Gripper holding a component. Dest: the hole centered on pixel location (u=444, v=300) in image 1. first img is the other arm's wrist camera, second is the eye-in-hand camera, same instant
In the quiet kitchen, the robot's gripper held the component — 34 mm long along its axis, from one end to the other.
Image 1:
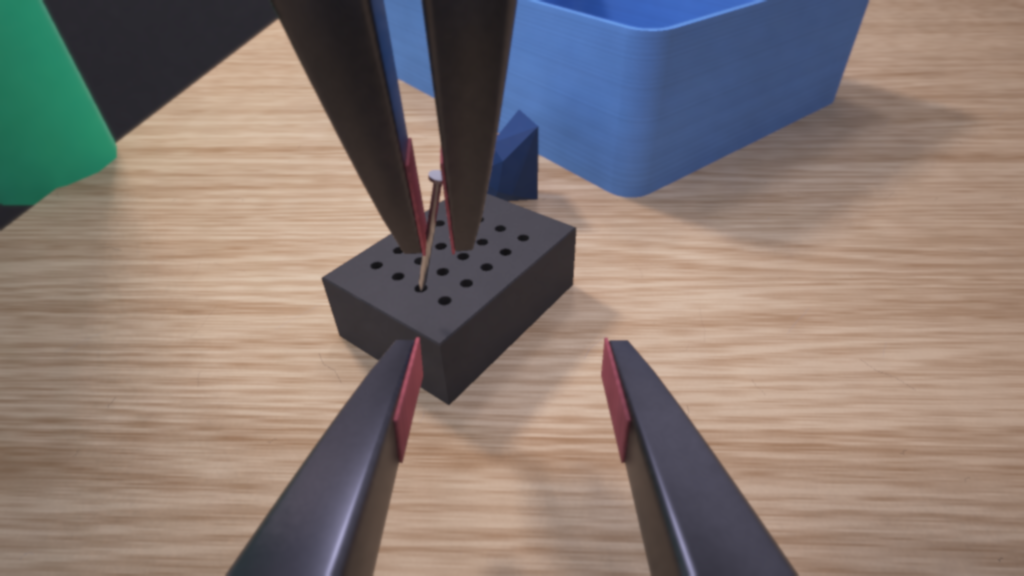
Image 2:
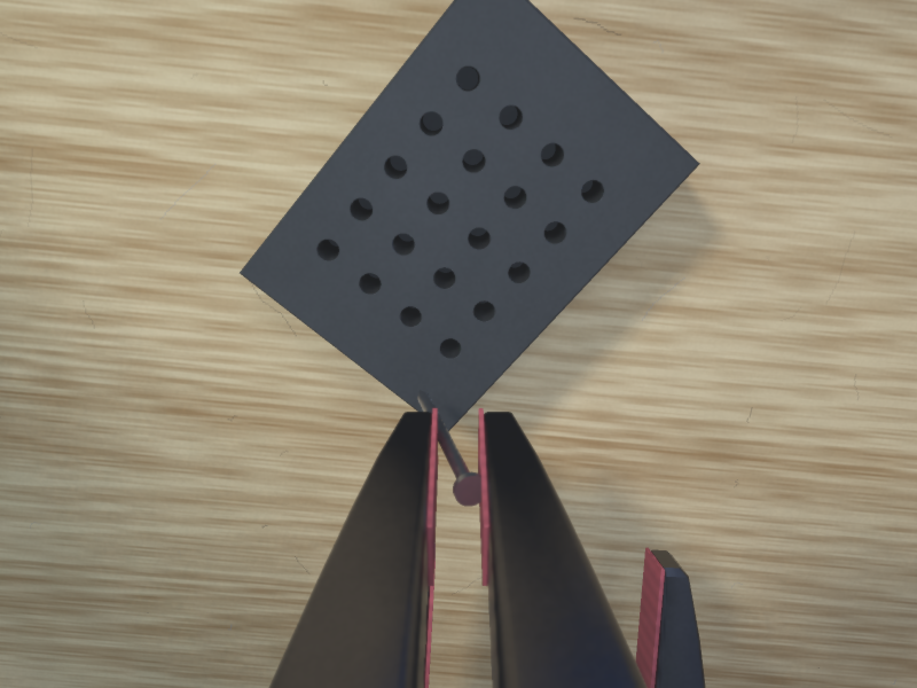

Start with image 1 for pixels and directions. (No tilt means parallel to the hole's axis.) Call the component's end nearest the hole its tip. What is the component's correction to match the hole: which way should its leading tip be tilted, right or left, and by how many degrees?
Right, 14 degrees
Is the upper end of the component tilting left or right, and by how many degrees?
Right, 14 degrees
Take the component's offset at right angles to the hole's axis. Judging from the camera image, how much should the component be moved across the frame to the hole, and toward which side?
5.7 mm toward the right
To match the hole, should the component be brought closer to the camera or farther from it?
Farther
